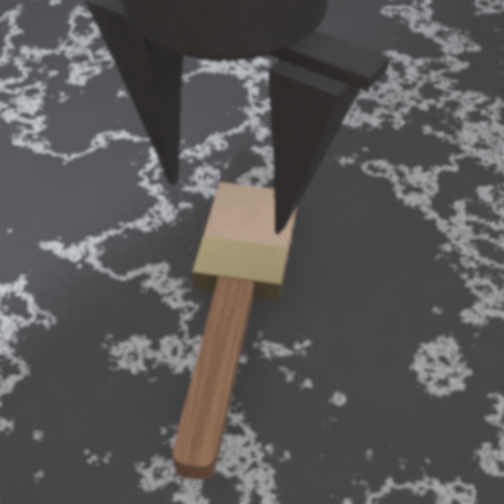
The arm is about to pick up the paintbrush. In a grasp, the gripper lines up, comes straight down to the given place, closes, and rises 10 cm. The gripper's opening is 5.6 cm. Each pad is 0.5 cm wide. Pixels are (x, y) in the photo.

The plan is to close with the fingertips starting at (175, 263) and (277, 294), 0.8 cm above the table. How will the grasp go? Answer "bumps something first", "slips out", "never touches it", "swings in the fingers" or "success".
success
